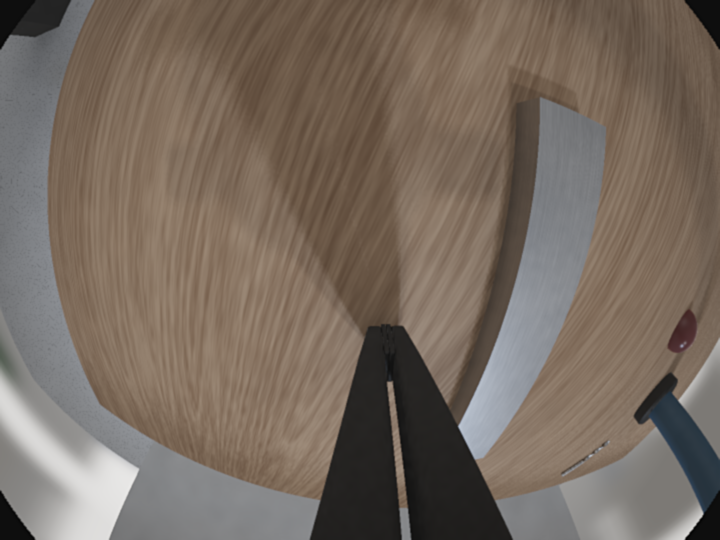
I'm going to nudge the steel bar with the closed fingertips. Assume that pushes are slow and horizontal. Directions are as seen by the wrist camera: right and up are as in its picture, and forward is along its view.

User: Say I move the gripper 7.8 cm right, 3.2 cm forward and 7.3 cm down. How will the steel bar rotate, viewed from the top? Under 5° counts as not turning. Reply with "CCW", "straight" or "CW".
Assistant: CCW
